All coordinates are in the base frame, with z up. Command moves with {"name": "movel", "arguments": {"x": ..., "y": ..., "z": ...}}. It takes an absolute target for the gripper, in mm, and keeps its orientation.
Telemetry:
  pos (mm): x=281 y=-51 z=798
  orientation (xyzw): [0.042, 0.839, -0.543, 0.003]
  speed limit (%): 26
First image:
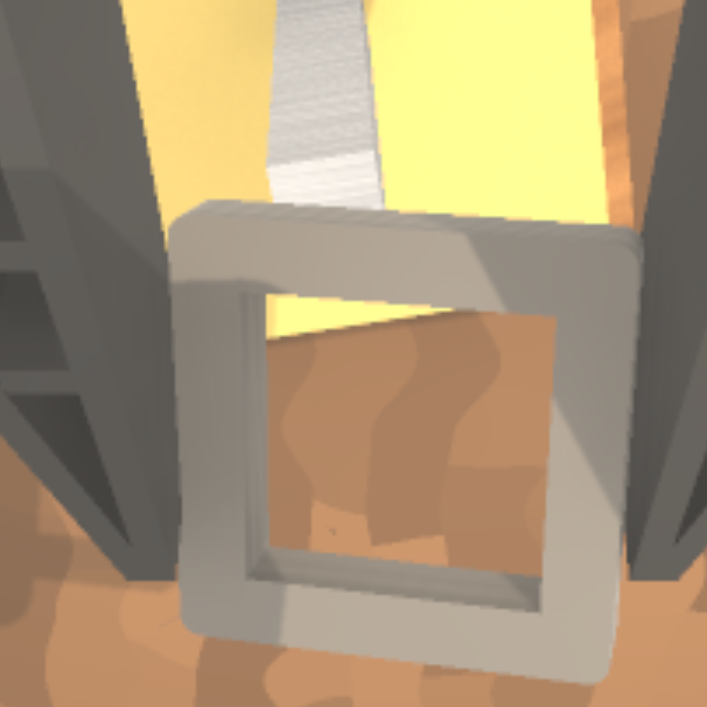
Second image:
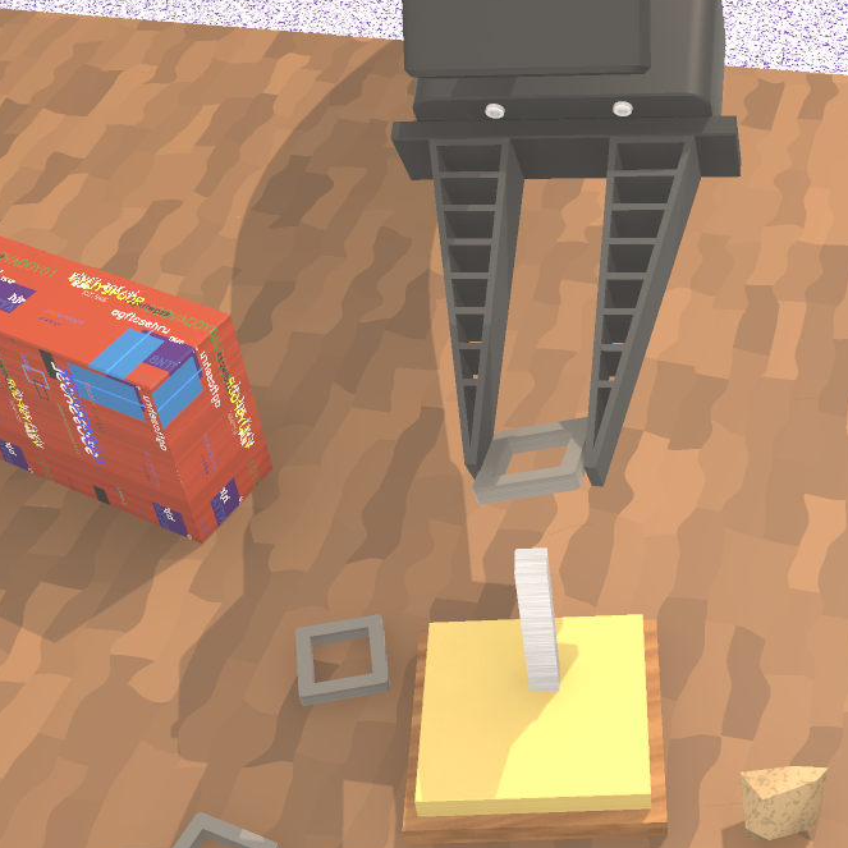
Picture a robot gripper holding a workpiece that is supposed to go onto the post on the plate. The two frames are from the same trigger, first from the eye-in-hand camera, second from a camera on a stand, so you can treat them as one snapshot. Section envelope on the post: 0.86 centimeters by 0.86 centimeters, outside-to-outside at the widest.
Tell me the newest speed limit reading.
26%
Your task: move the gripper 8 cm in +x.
{"name": "movel", "arguments": {"x": 361, "y": -51, "z": 798}}
